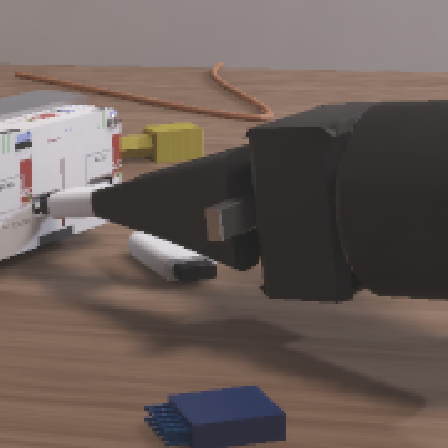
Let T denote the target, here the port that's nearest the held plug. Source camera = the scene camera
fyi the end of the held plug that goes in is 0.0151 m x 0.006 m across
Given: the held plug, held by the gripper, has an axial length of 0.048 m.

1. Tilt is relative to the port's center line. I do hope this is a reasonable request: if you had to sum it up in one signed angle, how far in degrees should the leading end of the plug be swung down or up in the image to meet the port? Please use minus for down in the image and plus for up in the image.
+11°
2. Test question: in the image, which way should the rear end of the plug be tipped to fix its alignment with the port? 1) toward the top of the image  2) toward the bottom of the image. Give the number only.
2
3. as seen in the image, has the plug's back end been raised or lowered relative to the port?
it's been raised.
